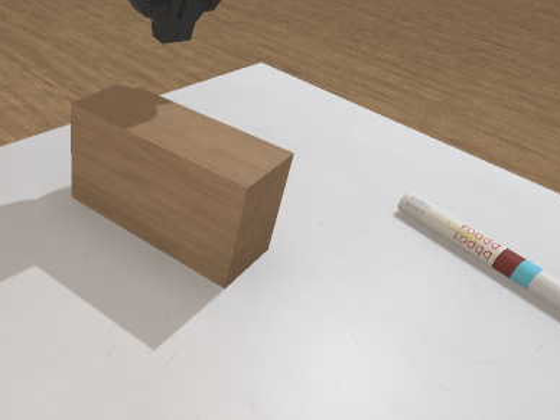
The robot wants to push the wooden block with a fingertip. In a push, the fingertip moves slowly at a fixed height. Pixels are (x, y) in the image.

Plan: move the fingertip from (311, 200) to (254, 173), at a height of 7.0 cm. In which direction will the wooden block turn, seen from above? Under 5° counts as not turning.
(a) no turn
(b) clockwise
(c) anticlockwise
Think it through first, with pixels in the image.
In the image, it goes mostly left.
The center of mass is at (170, 177). Projected to the push's height, it's at (175, 137).
The push's line passes through the center of mass.
Pushing left, through the center of mass, slides it with almost no turn.
Answer: a
